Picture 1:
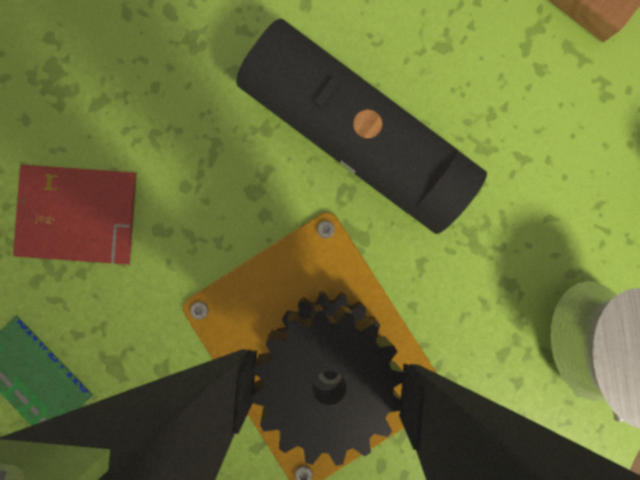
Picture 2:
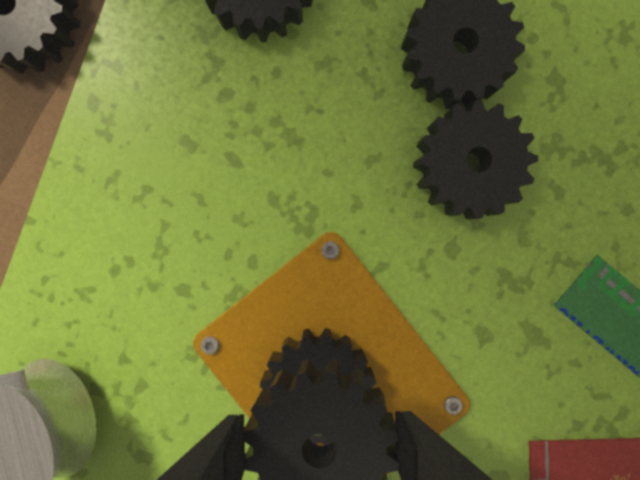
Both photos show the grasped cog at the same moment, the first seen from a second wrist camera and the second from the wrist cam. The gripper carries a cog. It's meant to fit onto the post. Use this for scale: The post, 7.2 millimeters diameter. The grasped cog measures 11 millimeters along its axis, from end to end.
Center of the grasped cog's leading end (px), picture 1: (326, 374)
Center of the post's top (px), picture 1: (330, 372)
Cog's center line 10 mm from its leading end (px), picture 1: (329, 387)
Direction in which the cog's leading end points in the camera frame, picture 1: [-0.06, 0.01, 1.00]
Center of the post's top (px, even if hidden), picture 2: (317, 424)
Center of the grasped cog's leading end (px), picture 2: (322, 430)
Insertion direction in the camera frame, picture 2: [0.01, -0.02, 1.00]
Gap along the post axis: 3.1 mm
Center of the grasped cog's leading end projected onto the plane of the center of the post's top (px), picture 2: (322, 424)
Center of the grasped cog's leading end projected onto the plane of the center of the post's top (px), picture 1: (325, 371)
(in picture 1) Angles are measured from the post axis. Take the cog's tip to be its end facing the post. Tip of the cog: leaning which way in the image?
Left
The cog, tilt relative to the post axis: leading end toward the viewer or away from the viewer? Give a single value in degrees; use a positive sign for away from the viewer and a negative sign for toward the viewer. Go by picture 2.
0
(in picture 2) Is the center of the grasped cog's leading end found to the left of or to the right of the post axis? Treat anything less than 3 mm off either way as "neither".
neither
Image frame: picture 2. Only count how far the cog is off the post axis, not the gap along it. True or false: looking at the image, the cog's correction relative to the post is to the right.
False
